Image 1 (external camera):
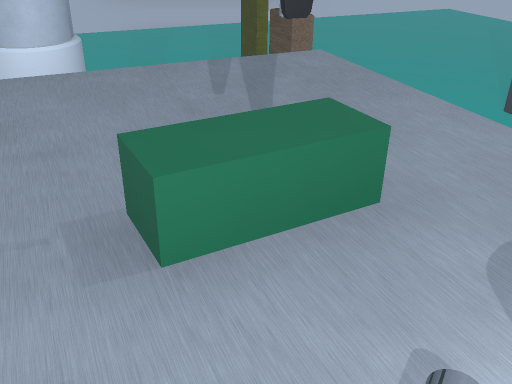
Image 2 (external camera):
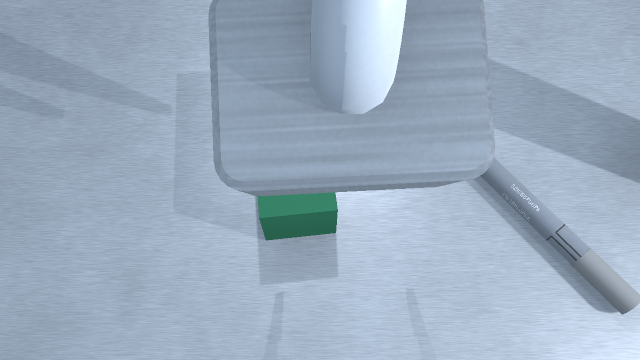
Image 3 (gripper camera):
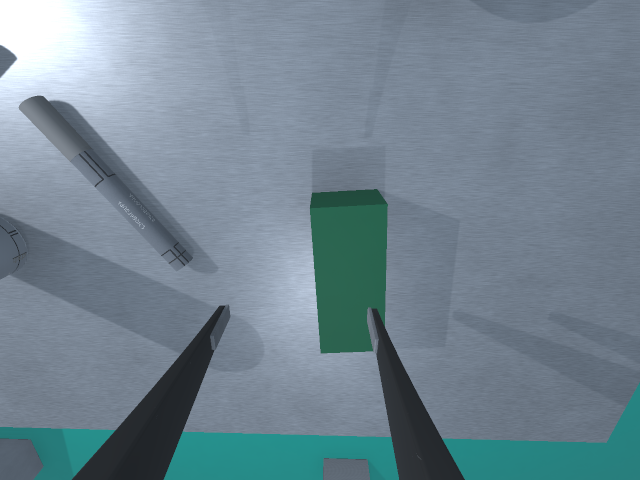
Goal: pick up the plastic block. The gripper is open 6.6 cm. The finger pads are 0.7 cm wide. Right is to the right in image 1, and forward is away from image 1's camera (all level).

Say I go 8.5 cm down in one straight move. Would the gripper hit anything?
Yes.
